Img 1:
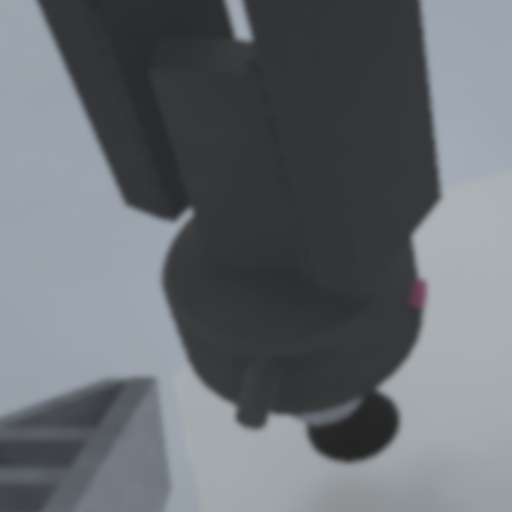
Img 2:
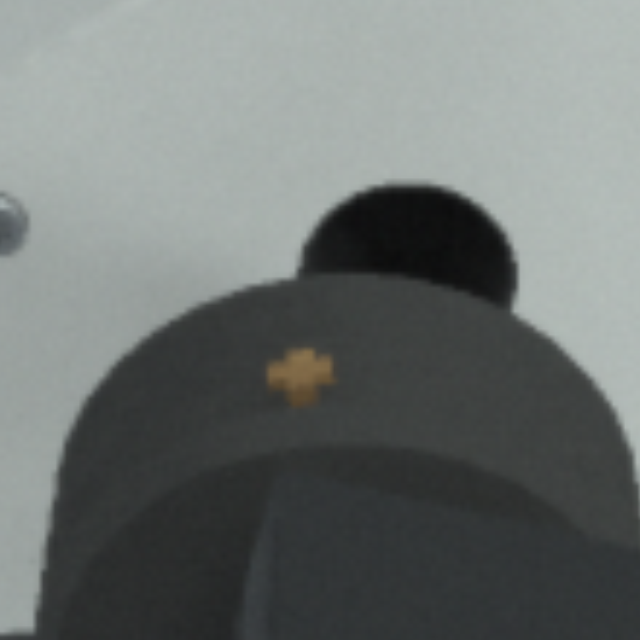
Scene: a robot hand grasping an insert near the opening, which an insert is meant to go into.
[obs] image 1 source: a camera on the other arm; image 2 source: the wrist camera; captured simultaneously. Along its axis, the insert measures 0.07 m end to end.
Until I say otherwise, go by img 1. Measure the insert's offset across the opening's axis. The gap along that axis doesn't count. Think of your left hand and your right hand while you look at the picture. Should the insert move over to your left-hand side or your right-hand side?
It should move over to the right-hand side.
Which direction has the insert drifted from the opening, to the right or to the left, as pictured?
It has drifted to the left.
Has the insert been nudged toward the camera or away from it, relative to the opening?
Toward it
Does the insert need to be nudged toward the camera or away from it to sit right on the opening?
Away from it
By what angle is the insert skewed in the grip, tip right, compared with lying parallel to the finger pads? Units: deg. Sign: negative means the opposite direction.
0
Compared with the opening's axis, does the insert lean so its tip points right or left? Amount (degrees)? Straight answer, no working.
left, 1°
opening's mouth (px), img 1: (353,424)
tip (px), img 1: (321,389)
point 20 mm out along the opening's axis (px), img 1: (334,354)
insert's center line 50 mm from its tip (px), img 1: (264,170)
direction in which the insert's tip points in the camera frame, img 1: [0.05, 0.58, 0.81]
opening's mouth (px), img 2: (407,281)
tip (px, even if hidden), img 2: (346,375)
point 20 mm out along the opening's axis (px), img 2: (409,429)
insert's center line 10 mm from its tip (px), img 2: (347,456)
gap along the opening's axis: 15.6 mm
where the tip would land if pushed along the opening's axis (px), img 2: (348,262)
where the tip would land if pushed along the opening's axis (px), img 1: (336,442)
